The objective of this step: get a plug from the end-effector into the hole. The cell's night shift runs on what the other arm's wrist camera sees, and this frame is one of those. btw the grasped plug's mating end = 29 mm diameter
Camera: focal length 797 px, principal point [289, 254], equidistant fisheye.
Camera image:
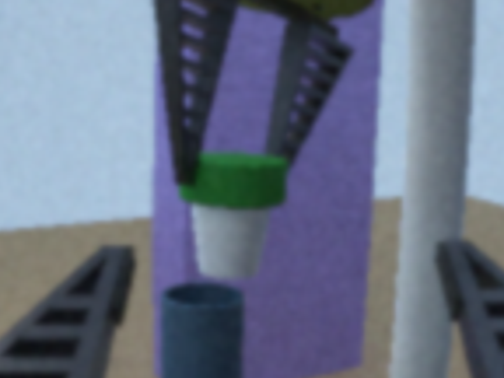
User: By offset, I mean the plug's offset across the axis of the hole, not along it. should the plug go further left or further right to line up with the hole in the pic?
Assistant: further left

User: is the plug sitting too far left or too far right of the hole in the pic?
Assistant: too far right
